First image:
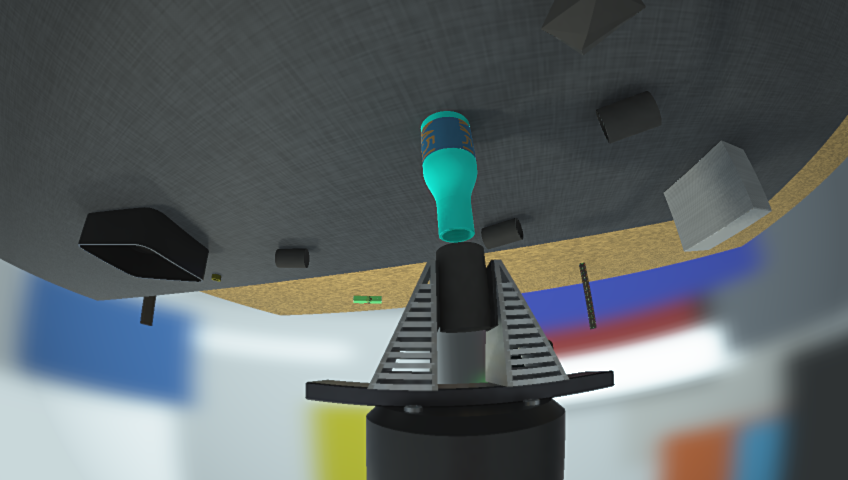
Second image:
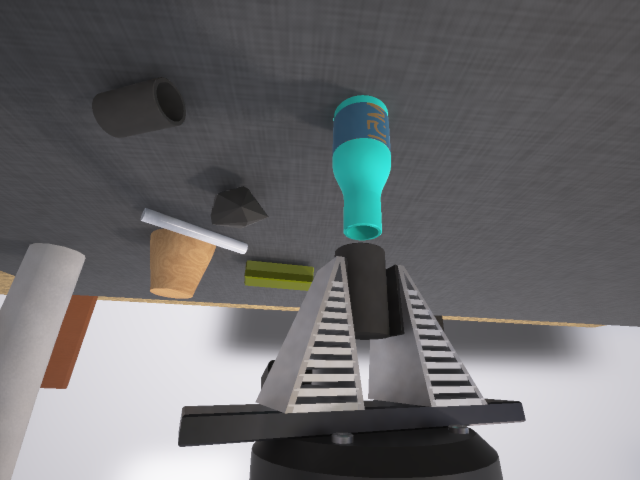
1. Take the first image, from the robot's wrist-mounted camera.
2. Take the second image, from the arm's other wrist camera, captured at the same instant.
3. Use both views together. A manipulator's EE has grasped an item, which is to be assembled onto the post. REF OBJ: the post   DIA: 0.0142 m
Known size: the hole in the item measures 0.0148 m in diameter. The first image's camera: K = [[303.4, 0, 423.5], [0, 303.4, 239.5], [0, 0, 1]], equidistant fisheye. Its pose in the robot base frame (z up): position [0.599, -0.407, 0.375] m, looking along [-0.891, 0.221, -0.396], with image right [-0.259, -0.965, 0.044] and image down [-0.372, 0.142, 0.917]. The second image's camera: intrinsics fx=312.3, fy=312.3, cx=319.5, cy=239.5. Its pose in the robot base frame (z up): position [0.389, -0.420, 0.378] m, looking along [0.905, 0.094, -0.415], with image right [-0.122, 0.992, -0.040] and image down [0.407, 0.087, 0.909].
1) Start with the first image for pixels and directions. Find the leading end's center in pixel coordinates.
(459, 250)

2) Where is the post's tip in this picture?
(456, 235)

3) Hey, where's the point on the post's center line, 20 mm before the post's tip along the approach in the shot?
(461, 285)

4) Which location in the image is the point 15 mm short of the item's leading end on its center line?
(463, 289)

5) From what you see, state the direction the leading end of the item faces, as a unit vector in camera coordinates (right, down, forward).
[-0.04, -0.92, 0.39]

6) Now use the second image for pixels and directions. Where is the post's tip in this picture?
(362, 232)

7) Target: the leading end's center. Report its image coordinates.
(359, 252)

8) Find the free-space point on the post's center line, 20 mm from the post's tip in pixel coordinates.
(363, 285)

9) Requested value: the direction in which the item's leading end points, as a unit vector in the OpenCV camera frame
[0.03, -0.91, 0.42]

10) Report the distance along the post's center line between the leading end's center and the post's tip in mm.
7.2 mm

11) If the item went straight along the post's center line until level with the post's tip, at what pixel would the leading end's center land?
(359, 234)

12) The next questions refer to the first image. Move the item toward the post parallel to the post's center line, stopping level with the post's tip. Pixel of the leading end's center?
(458, 233)
